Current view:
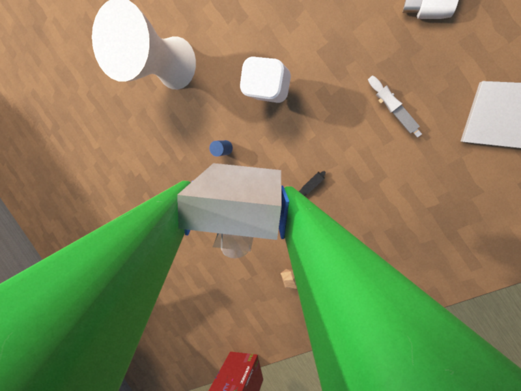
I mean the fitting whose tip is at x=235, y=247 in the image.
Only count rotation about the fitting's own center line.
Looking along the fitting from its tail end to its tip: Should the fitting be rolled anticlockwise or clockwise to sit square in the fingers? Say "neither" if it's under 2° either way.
anticlockwise
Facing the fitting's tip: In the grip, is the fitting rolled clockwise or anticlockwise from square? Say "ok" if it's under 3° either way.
anticlockwise
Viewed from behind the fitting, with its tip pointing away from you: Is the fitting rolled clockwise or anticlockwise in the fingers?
clockwise
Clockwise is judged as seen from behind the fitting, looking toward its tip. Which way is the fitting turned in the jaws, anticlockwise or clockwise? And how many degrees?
clockwise, 7°
